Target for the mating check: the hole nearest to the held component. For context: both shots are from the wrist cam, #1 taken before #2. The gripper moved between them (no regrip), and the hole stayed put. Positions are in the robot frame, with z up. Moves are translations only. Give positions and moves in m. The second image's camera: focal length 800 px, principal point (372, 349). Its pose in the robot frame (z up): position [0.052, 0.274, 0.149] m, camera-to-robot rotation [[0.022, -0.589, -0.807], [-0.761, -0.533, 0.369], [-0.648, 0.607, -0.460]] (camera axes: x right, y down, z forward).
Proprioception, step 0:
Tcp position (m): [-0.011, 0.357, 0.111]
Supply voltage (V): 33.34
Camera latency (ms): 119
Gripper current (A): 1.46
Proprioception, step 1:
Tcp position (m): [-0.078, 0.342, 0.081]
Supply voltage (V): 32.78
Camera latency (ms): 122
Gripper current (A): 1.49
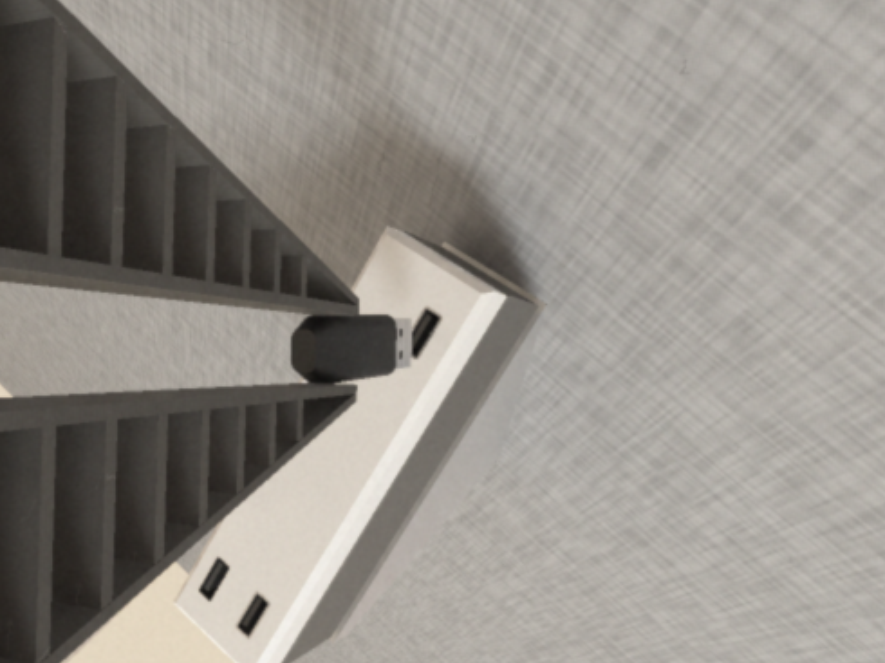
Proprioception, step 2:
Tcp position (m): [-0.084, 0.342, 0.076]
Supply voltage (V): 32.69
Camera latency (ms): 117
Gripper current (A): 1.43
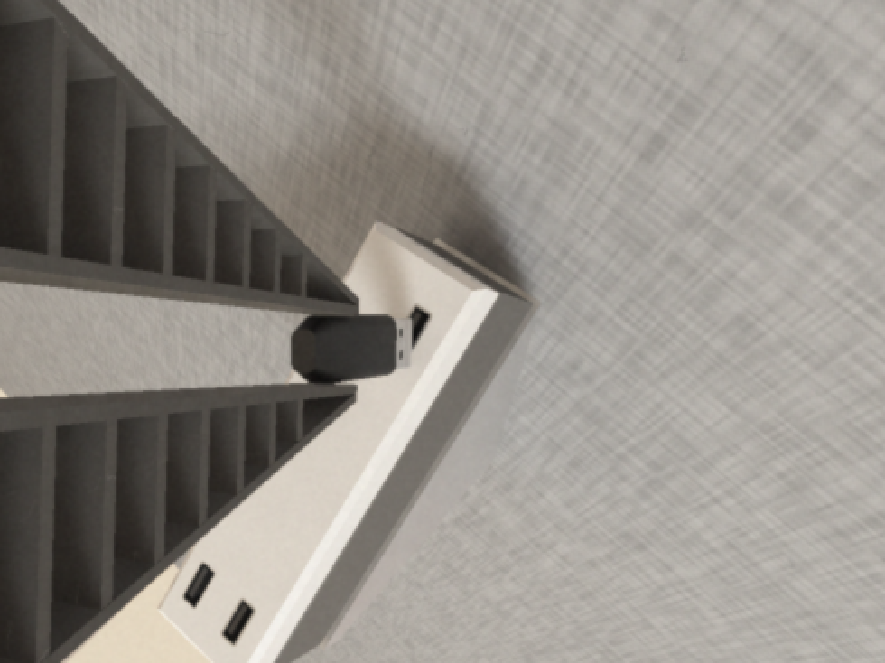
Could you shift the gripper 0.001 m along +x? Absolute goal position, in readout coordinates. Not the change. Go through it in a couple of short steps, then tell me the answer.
Now at [-0.084, 0.342, 0.076]
Move by [0.001, 0.000, 0.000]
x: -0.084 + 0.001 = -0.083
y: 0.342 + 0.000 = 0.342
z: 0.076 + 0.000 = 0.076
Final answer: [-0.083, 0.342, 0.076]

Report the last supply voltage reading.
32.69 V
